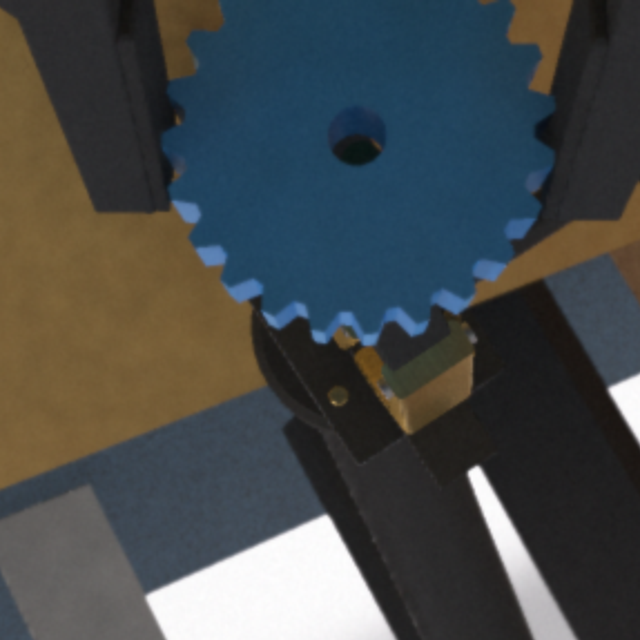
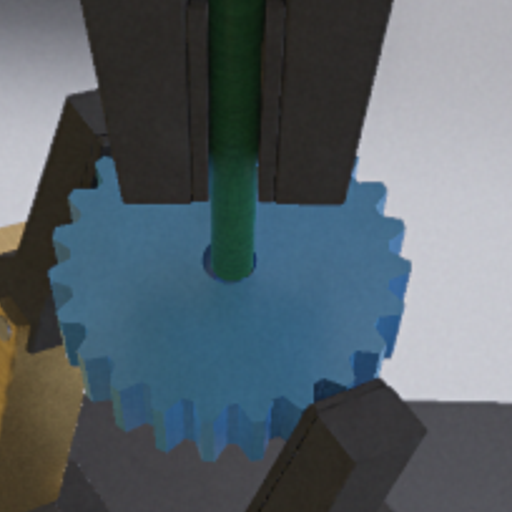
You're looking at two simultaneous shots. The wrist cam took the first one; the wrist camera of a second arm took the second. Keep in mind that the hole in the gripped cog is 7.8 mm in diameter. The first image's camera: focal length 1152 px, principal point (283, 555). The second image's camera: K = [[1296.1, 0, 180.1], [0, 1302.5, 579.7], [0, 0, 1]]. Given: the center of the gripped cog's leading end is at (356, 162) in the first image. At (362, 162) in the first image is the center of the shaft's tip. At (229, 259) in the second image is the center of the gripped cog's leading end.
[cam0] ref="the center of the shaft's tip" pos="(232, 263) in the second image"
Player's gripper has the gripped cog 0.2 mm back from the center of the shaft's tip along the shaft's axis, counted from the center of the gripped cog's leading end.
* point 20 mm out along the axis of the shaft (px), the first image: (363, 118)
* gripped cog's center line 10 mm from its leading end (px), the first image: (356, 141)
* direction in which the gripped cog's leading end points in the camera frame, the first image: [0.06, -0.07, 1.00]
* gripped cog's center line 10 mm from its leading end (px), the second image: (229, 297)
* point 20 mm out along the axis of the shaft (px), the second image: (231, 335)
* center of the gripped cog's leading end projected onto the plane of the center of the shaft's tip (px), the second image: (229, 259)
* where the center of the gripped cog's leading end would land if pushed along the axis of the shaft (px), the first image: (356, 162)
